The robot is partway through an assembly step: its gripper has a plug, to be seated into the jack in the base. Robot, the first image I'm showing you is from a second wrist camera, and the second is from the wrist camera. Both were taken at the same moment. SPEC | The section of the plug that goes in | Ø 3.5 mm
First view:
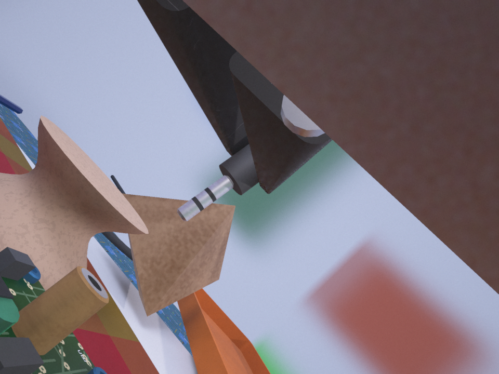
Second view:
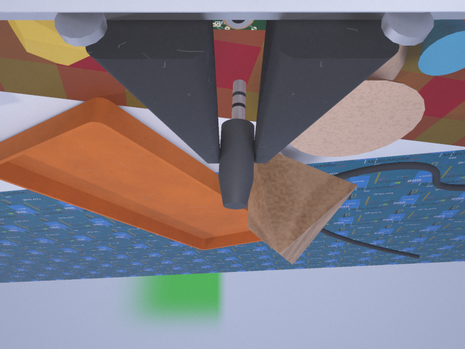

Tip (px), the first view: (180, 216)
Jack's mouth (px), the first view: (94, 283)
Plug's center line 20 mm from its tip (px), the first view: (250, 165)
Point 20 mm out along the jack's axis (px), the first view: (172, 221)
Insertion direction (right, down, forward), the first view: [-0.75, 0.61, -0.25]
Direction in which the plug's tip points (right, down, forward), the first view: [-0.78, 0.58, -0.23]
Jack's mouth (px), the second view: (238, 17)
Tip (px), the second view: (239, 82)
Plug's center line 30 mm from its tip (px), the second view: (235, 185)
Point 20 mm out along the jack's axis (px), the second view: (239, 74)
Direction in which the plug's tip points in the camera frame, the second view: [0.04, -0.93, 0.36]
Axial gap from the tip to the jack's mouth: 22.0 mm
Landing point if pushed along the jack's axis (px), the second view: (238, 19)
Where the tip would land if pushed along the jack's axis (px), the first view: (95, 283)
